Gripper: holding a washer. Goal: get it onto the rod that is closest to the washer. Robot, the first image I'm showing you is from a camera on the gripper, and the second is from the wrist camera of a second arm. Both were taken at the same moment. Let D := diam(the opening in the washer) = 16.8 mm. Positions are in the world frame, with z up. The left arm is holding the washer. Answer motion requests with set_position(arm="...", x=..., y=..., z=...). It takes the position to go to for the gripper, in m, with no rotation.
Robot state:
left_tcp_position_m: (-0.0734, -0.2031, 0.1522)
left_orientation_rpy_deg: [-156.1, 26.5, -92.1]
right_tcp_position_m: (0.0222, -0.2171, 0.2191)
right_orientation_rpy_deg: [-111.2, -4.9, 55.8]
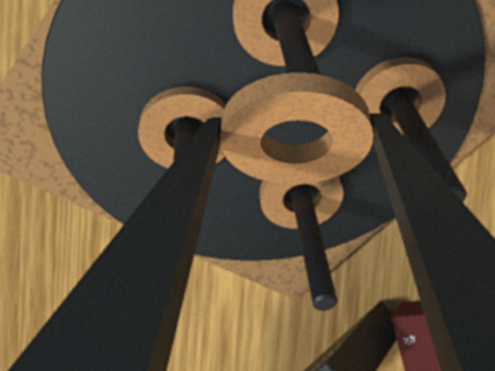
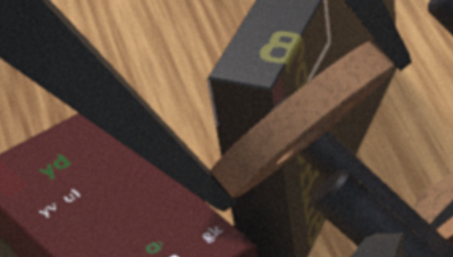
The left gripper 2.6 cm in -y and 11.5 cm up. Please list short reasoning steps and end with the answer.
Now at (-0.0734, -0.2031, 0.1522)
Move by (0.0000, -0.0260, 0.1150)
x: -0.0734 + 0.0000 = -0.0734
y: -0.2031 - 0.0260 = -0.2291
z: 0.1522 + 0.1150 = 0.2672
=> set_position(arm="left", x=-0.0734, y=-0.2291, z=0.2672)
